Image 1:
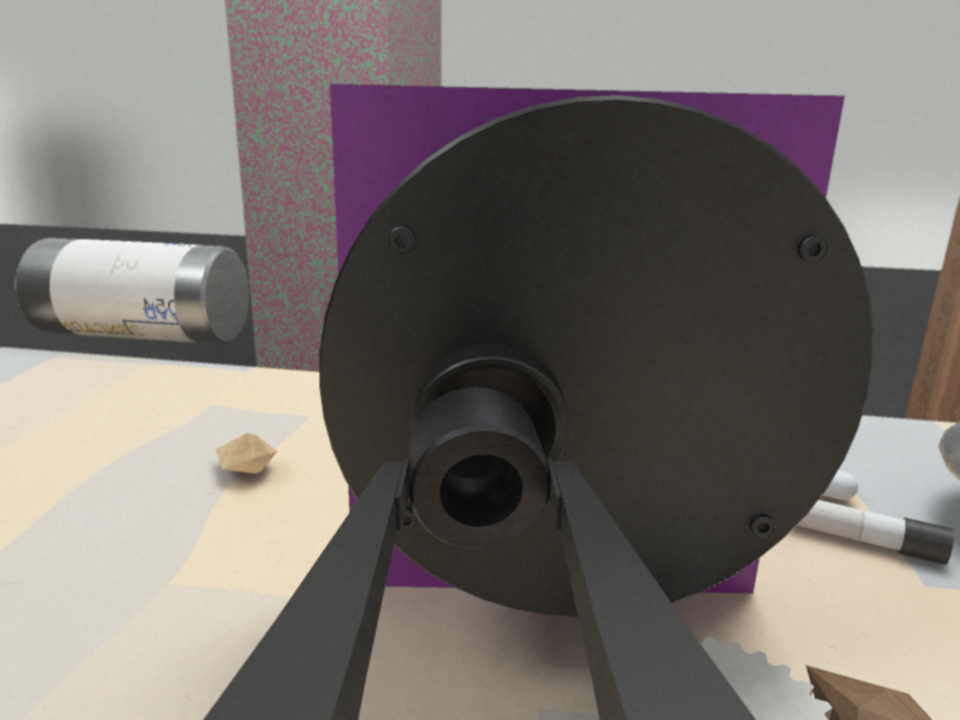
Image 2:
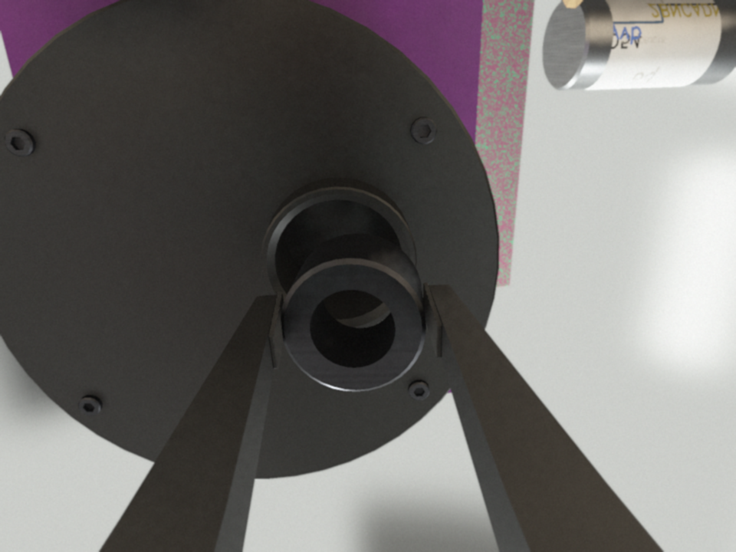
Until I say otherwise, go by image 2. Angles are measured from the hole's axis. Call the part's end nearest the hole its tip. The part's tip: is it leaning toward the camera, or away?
away
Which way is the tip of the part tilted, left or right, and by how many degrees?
Right, 6 degrees
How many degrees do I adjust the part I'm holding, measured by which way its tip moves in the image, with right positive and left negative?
-6°
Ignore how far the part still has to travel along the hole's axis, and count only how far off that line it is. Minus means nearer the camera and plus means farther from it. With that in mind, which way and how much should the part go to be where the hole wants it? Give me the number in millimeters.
-2 mm
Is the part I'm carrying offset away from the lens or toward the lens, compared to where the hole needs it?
It's offset away from the lens.
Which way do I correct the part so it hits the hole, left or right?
left
